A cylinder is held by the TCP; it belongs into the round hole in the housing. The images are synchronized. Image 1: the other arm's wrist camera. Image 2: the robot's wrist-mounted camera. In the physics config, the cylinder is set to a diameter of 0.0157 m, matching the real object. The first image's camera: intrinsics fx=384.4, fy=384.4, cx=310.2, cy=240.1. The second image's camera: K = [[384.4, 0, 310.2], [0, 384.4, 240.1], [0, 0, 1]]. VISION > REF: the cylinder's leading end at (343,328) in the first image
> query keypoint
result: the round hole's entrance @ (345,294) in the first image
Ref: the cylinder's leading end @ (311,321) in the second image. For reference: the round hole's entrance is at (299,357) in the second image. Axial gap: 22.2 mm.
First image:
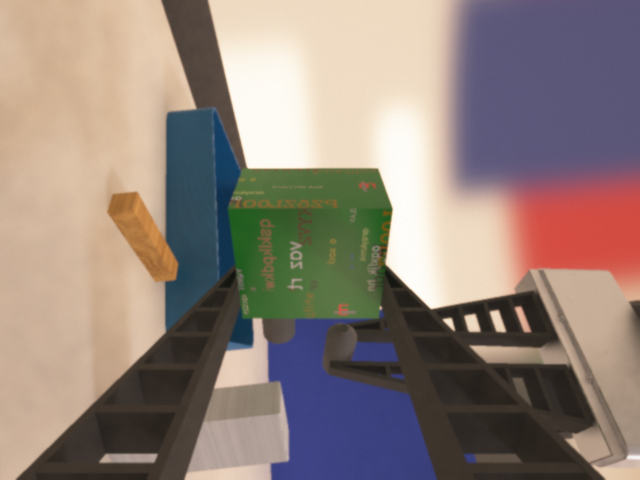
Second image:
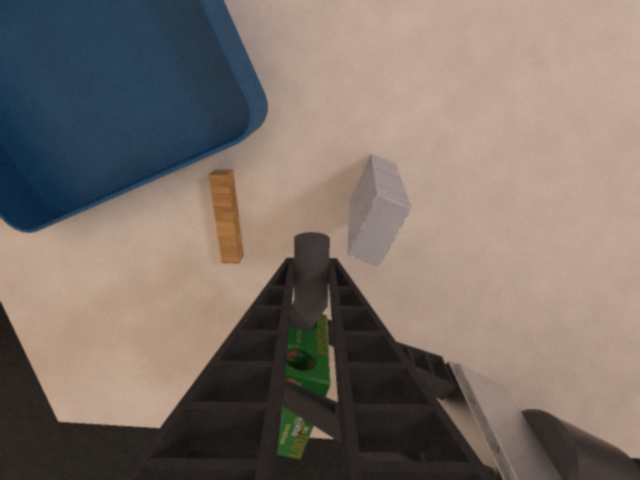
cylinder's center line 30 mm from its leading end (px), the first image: (337,354)
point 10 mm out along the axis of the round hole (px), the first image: (344,310)
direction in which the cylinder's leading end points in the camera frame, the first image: [0.04, -0.65, -0.76]
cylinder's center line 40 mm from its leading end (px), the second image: (311,242)
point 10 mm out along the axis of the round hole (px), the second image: (304,341)
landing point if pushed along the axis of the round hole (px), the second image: (298,357)
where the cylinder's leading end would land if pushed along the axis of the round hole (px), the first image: (346,294)

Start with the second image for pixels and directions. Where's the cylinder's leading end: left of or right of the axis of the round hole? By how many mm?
0 mm

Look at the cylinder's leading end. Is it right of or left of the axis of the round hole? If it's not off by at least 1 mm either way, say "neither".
neither

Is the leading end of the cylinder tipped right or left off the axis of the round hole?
right

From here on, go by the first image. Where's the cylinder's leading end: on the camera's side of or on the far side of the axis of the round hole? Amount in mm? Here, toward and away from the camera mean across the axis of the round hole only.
far side, 1 mm

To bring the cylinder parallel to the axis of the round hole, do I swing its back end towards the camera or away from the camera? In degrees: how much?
towards, 16°

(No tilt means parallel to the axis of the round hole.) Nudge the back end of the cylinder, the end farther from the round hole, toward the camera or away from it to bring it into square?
Toward the camera

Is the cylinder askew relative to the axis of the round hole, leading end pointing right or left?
right
